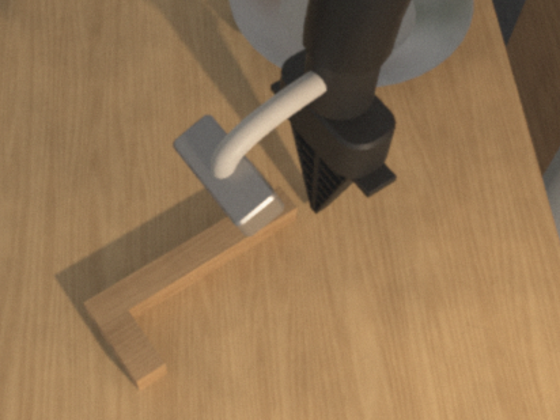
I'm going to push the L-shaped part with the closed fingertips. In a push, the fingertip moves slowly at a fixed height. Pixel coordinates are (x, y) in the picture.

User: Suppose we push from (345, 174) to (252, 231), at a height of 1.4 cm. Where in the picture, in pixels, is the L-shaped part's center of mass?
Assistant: (181, 278)

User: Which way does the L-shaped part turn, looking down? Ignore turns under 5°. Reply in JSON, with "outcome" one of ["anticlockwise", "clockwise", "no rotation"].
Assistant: {"outcome": "no rotation"}
